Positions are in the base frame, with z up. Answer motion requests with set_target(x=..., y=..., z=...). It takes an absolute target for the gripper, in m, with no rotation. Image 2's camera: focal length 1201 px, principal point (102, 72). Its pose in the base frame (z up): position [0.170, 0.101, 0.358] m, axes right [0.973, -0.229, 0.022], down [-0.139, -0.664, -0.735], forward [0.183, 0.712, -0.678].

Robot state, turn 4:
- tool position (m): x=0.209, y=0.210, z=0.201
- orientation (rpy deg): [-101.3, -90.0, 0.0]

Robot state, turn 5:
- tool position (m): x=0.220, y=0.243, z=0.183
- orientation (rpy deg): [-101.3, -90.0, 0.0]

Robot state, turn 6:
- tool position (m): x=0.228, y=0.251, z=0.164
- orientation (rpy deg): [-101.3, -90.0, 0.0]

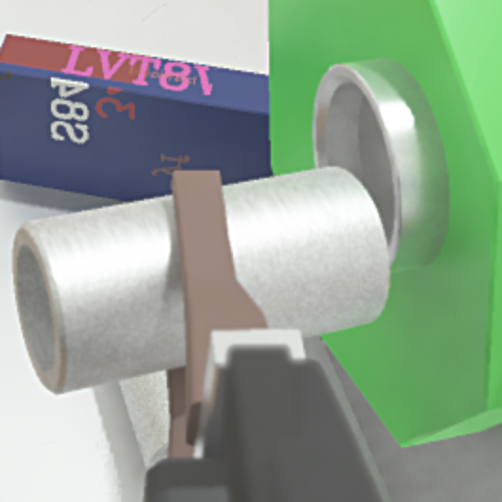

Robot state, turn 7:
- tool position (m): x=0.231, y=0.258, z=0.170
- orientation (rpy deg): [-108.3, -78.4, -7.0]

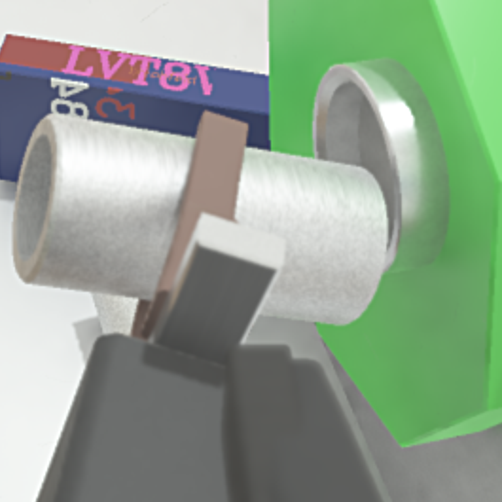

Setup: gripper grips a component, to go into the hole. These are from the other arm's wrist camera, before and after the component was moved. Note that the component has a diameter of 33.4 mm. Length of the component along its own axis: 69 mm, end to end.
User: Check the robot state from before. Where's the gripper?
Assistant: x=0.231, y=0.258, z=0.170
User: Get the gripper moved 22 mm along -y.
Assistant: set_target(x=0.231, y=0.236, z=0.170)
